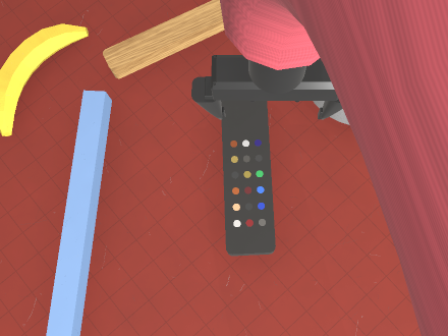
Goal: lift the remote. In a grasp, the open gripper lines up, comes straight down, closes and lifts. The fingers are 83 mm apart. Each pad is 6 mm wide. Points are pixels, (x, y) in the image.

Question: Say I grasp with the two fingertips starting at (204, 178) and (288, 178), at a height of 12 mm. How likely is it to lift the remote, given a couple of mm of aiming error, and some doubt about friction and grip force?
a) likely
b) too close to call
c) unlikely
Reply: a
